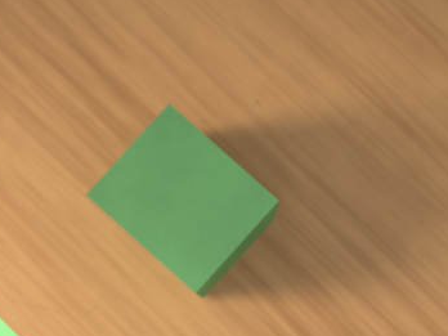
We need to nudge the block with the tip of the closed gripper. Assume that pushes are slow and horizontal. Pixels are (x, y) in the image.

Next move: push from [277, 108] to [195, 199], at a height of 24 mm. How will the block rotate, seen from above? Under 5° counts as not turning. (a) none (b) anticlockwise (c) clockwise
a
